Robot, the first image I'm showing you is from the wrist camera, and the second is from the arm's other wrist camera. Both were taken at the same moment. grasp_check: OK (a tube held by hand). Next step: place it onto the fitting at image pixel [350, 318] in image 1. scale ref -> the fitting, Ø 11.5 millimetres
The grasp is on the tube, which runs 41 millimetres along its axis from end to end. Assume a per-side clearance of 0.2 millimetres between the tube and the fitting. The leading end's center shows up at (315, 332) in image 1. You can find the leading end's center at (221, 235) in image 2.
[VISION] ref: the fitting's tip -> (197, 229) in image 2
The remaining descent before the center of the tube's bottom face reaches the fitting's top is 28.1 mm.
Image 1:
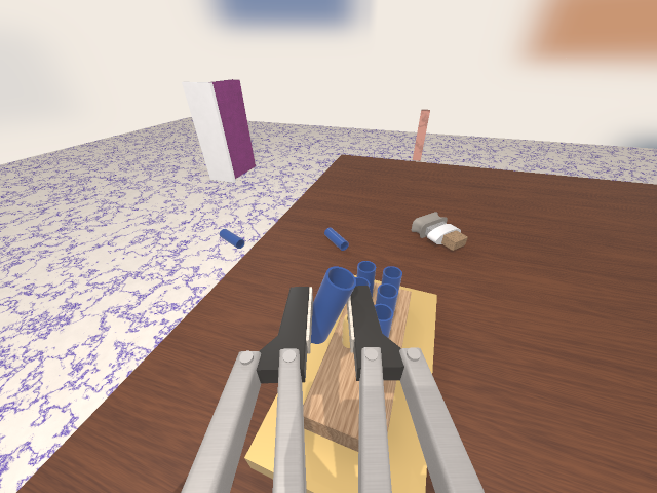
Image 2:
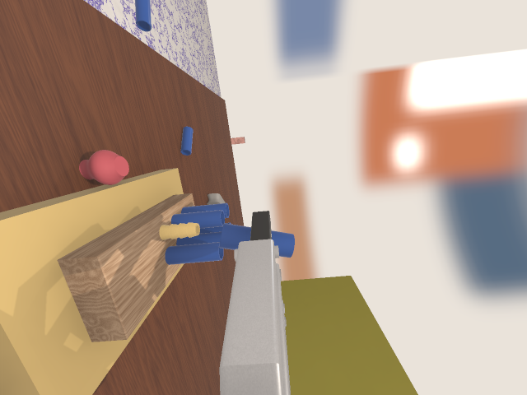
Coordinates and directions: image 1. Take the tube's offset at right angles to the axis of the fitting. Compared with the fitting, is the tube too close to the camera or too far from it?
Too close
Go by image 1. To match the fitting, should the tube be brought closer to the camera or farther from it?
Farther
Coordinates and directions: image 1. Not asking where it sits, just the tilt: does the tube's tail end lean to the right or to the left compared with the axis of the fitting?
right
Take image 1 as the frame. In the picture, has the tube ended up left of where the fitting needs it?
Yes
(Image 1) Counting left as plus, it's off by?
21.2 mm
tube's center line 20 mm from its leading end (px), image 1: (326, 308)
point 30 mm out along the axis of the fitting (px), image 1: (352, 287)
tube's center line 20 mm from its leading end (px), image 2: (256, 240)
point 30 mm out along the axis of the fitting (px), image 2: (237, 225)
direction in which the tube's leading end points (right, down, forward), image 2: [-0.97, -0.17, -0.14]
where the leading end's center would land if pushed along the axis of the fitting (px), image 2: (173, 239)
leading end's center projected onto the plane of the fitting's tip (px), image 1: (317, 361)
